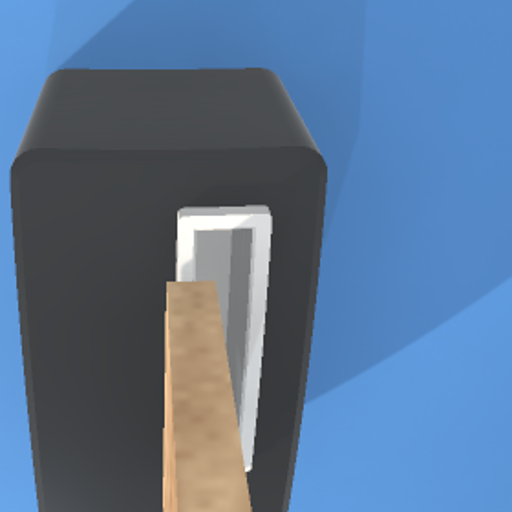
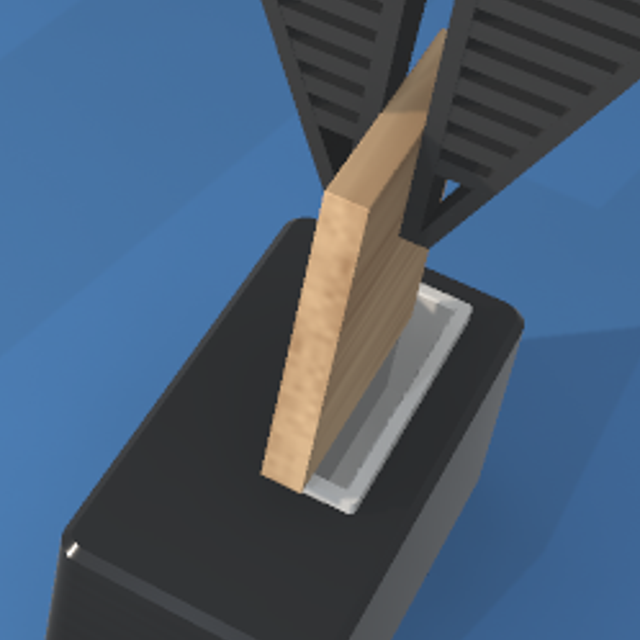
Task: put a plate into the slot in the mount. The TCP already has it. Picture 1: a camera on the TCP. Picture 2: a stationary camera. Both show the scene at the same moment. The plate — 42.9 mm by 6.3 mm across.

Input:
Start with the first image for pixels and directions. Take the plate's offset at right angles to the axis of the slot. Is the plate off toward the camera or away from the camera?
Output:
away from the camera
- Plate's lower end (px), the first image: (187, 399)
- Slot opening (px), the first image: (218, 361)
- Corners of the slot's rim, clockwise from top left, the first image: (196, 231), (253, 229), (236, 462), (188, 464)
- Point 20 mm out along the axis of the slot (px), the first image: (232, 458)
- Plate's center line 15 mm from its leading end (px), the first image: (192, 472)
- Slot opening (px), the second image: (380, 383)
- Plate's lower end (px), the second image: (339, 392)
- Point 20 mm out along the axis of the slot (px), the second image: (405, 287)
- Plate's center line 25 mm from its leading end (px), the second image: (369, 270)
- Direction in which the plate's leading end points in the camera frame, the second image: [-0.07, 0.83, 0.56]
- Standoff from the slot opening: 1.1 mm
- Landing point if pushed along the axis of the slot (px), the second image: (337, 397)
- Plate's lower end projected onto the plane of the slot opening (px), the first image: (186, 395)
